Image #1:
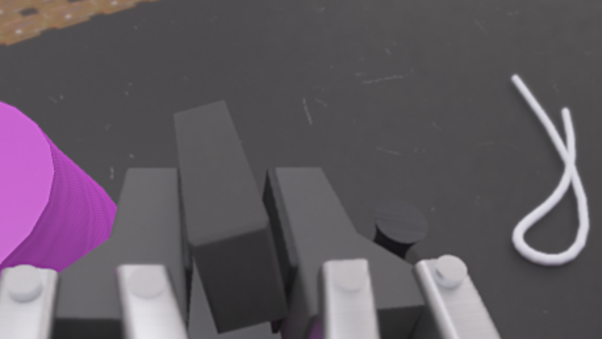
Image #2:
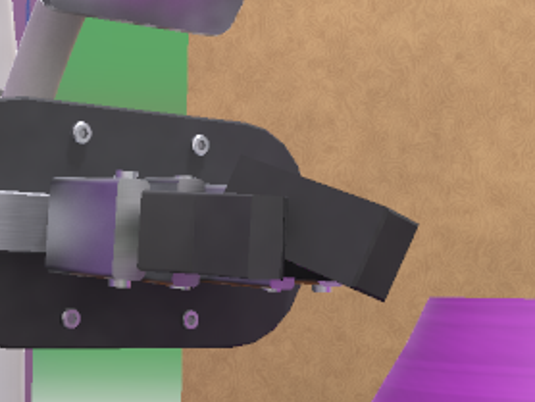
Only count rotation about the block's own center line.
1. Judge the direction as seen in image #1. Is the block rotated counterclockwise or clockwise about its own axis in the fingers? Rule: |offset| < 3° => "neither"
Counterclockwise
